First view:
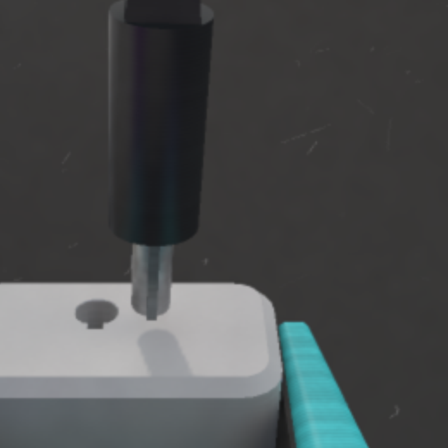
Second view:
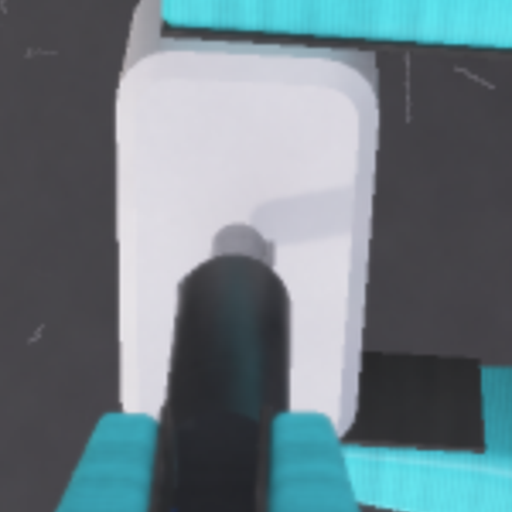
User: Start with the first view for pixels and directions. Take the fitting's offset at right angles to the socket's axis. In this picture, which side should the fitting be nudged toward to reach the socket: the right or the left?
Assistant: It should be nudged toward the left.
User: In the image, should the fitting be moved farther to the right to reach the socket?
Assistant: No
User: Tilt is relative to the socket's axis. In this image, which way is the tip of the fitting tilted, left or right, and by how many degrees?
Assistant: Left, 3 degrees
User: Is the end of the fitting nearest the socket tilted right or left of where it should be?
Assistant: left
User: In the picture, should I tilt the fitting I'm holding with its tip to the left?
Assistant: No
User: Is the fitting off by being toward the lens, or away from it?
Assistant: Toward the lens, 3.0 mm.
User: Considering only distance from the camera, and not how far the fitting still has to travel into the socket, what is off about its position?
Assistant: It is too close to the camera
